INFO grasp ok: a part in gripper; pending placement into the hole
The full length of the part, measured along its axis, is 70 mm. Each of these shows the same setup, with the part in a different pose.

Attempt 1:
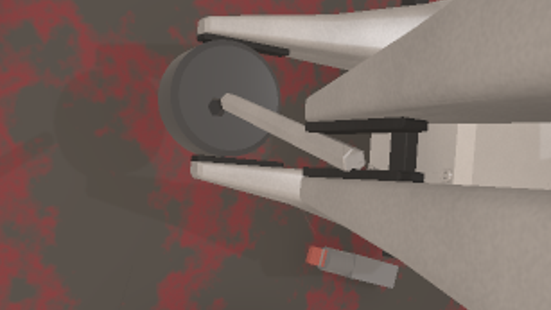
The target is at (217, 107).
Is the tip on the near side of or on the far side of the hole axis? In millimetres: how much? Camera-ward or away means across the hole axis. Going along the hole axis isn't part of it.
3 mm to the near side
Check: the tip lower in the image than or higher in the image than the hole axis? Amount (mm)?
1 mm higher
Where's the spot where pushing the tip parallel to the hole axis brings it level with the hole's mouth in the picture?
(208, 106)
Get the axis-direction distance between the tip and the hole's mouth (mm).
17

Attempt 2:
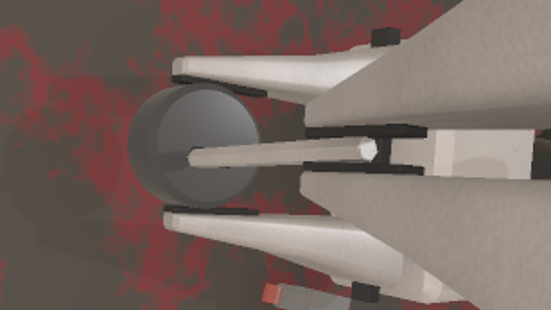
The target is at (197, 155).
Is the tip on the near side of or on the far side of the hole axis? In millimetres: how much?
2 mm to the near side
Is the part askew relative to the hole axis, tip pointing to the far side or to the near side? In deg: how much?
0.8° to the near side
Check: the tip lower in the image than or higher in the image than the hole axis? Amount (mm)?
1 mm lower
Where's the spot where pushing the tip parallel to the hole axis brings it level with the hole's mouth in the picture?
(190, 158)
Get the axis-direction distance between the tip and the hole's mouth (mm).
3

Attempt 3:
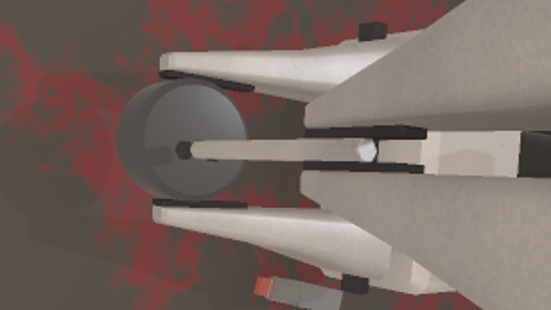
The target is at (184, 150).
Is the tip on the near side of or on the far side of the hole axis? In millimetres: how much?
0 mm
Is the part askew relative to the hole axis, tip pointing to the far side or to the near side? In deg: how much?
0.0°
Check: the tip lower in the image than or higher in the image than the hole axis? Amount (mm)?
0 mm
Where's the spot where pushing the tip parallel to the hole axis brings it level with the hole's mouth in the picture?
(184, 150)
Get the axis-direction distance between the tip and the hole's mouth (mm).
8

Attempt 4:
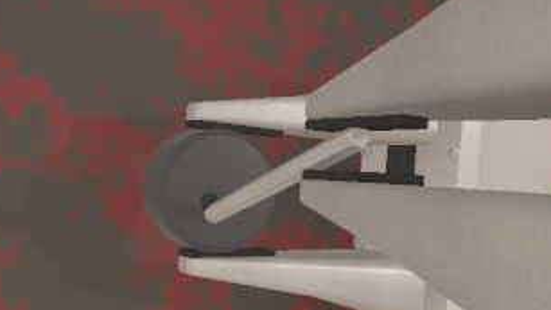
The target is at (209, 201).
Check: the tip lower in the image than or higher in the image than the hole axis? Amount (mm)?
3 mm lower
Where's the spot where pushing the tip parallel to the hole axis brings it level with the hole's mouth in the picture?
(208, 213)
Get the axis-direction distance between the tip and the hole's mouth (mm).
3

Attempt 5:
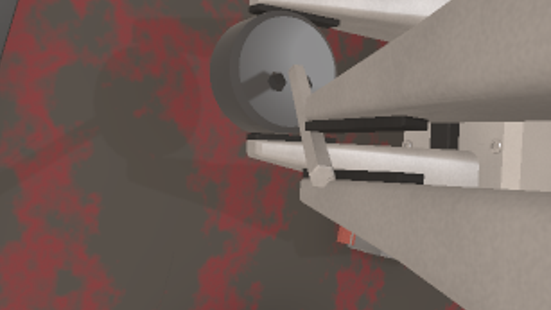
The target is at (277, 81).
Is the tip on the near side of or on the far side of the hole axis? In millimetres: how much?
3 mm to the far side
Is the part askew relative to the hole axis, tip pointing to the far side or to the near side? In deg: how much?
28.7° to the far side
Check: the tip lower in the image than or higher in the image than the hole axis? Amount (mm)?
1 mm higher
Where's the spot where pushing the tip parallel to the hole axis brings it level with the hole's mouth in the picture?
(284, 75)
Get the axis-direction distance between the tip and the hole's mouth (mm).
7

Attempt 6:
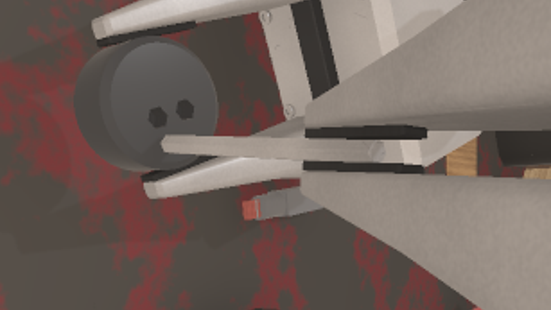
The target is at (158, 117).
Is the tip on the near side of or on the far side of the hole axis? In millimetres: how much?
1 mm to the far side
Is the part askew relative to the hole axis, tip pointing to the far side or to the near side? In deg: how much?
0.7° to the near side
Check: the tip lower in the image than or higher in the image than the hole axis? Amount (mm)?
7 mm lower
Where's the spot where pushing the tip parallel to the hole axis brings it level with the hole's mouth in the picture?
(165, 144)
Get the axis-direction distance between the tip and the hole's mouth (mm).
1

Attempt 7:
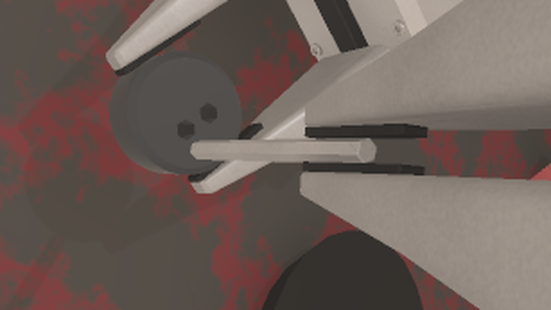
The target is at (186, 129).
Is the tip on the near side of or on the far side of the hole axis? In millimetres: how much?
2 mm to the near side
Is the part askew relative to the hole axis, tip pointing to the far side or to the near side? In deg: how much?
0.0°
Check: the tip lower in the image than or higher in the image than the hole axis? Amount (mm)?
5 mm lower
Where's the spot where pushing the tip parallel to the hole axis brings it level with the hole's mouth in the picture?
(180, 150)
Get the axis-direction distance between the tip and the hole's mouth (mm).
11

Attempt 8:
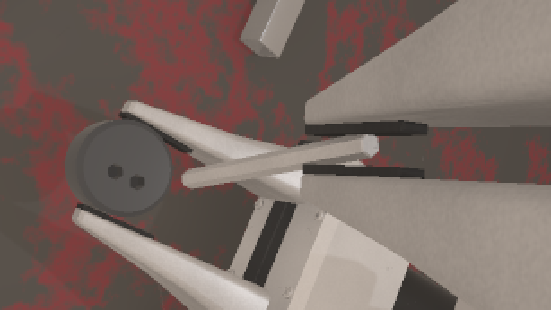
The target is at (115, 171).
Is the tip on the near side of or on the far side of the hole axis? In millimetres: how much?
3 mm to the near side
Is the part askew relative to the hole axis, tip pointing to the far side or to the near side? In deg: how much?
3.5° to the near side
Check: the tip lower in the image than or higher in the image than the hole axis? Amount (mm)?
1 mm lower
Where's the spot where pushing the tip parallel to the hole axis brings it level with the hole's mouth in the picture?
(106, 173)
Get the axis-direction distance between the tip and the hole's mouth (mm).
68
